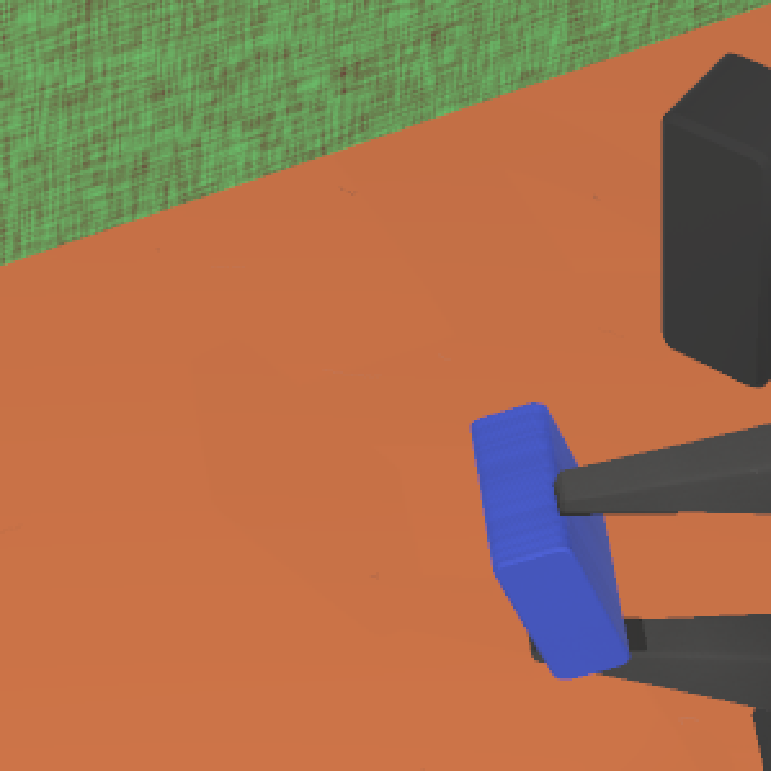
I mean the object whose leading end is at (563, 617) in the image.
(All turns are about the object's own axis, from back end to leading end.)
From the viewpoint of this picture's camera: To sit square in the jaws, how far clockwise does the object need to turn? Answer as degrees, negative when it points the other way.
25
